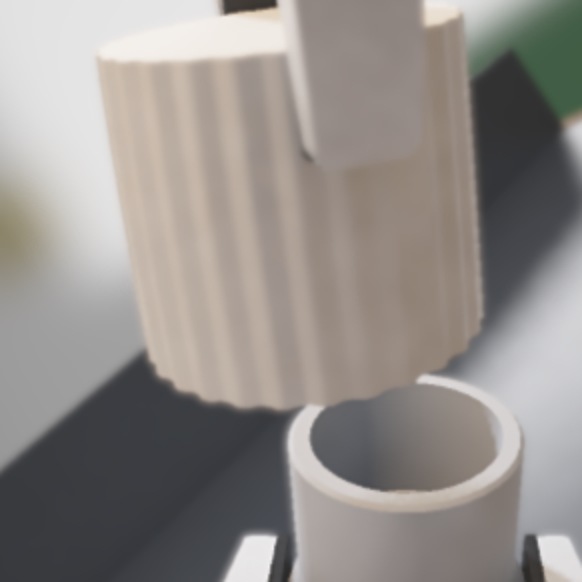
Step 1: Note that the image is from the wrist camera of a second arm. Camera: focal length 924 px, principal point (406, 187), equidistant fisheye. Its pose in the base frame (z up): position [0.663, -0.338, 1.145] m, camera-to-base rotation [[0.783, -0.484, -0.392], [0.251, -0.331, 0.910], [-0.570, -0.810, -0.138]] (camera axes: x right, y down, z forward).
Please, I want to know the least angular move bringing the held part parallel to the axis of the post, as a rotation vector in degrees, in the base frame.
[1, 5, -1]
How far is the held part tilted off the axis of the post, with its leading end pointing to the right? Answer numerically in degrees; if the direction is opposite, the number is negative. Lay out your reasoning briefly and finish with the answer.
Leading end at (314, 322)
20 mm back along its center line: (282, 57)
If it were straight, that would be at (303, 59)
The difference has a component of 22.9 px to the left
At about 14.62 px/mm, that's 22.9 / 14.62 = 1.6 mm
Its tail end leans asin(1.6 / 20) = 5° that way, so its leading end points to the right
=> +5
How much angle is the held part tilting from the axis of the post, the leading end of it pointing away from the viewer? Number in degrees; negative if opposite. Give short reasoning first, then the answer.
Leading end at (314, 322)
20 mm back along its center line: (282, 57)
If it were straight, that would be at (303, 59)
The difference has a component of 3.2 px away from the viewer
At about 3.16 px/mm, that's 3.2 / 3.16 = 1.0 mm
Its tail end leans asin(1.0 / 20) = 3° that way, so its leading end points toward the viewer
=> -3
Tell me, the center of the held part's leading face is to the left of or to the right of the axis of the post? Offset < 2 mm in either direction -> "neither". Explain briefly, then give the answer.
Leading end at (314, 322), post at (406, 433)
Gap along the axis ≈ 11.5 mm
Pushed straight on, it lands at (321, 447)
Its miss has a component of 85.4 px to the left
Scale that way ≈ 12.25 px/mm
Offset = 85.4 / 12.25 = 7.0 mm
=> Left
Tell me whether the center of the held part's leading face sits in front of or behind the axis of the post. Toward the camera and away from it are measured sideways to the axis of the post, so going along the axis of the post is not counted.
In front
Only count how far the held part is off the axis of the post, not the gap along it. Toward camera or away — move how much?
1.7 mm away from the camera.
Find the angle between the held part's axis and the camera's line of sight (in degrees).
65°
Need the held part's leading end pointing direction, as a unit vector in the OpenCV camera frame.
[0.08, 0.95, 0.30]
